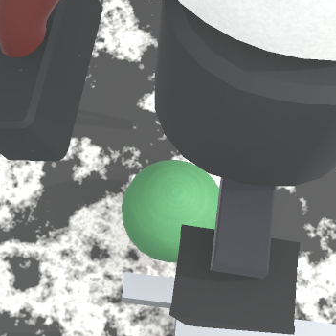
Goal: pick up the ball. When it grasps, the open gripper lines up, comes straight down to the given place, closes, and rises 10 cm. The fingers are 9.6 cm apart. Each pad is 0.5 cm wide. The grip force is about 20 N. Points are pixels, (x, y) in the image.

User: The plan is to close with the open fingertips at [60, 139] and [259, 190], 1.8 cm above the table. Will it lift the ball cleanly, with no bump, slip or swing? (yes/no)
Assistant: no
